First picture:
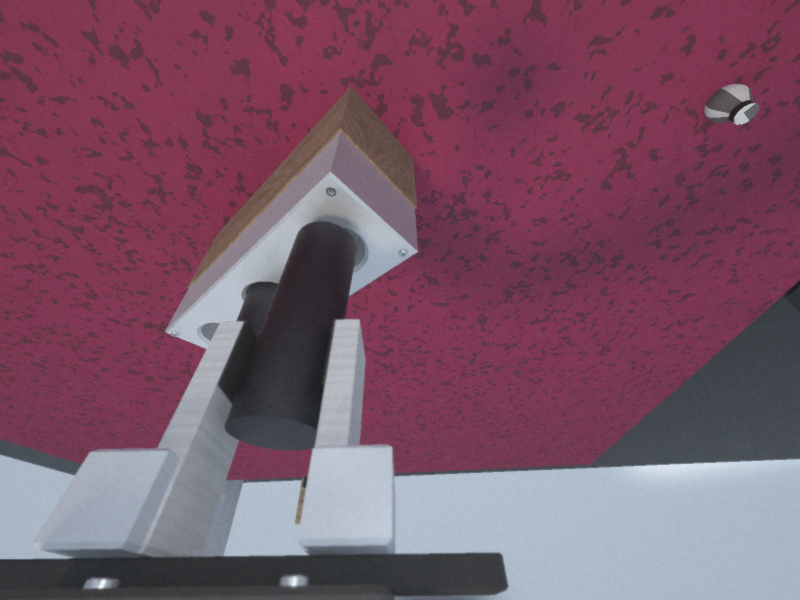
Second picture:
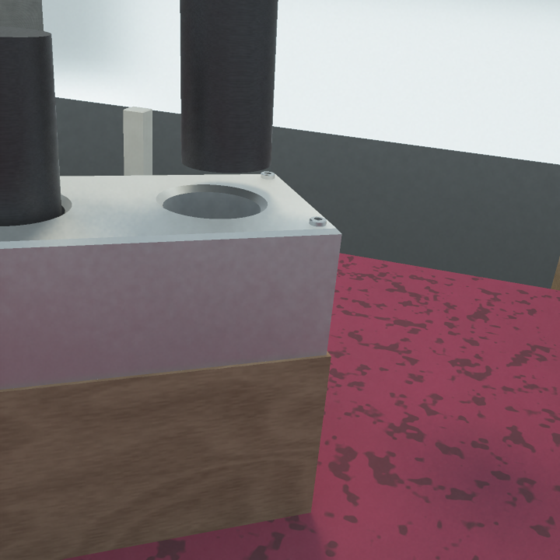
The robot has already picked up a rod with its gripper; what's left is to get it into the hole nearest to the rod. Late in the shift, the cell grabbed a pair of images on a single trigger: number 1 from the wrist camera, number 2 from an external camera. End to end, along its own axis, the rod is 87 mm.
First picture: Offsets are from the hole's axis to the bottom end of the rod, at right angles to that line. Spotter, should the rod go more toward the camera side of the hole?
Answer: No
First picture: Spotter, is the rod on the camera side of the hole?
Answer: Yes
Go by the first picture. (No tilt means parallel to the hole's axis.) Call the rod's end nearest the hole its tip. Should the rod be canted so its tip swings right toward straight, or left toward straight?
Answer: Left
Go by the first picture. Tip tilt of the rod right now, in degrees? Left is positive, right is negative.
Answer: -2°
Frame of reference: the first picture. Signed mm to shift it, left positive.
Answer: -5 mm
